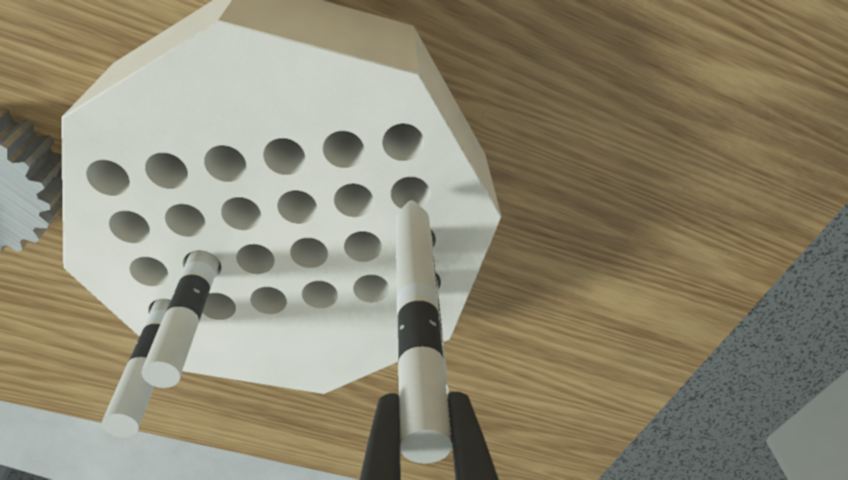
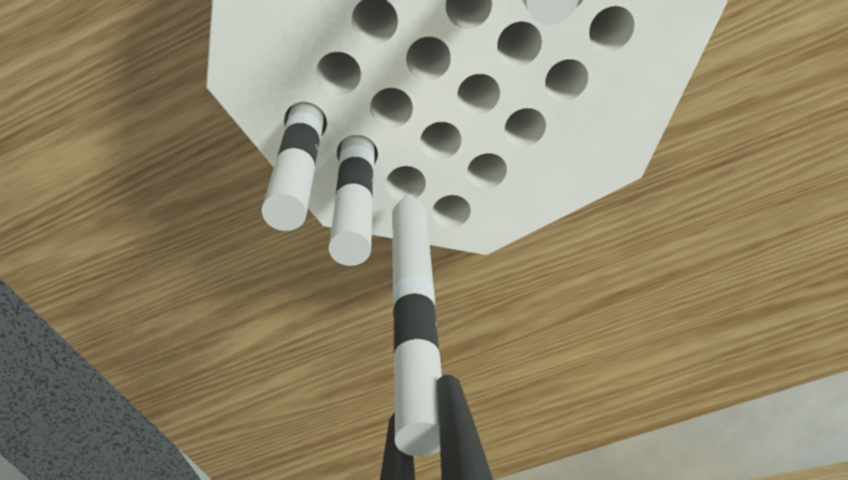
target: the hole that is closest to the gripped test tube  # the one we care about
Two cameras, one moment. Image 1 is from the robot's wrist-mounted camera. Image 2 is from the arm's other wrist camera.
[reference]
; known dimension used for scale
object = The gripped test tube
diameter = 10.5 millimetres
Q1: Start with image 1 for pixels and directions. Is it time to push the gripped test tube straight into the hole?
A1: Yes. It's lined up and straight, so push it straight in.

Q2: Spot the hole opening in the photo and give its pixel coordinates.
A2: (410, 193)

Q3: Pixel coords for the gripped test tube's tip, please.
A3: (411, 204)

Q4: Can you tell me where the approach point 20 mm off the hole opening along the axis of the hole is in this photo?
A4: (412, 227)

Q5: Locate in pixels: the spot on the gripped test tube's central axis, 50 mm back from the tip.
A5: (417, 306)

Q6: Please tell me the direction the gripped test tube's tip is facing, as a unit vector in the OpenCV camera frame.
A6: [-0.05, -0.57, 0.82]

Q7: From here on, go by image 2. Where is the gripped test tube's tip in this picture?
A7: (408, 197)

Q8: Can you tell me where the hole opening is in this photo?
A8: (405, 183)

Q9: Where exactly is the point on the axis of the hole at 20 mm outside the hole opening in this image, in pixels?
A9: (407, 216)

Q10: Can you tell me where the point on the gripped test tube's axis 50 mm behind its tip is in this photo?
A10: (413, 299)

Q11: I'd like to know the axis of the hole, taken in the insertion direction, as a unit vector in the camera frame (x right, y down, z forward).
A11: [-0.05, -0.57, 0.82]

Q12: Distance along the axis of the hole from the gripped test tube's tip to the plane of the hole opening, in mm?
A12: 7.8 mm

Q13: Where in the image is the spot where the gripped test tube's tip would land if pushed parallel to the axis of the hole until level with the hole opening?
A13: (407, 185)

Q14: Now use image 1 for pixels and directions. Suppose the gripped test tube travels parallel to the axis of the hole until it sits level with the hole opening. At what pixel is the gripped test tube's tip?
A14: (410, 191)
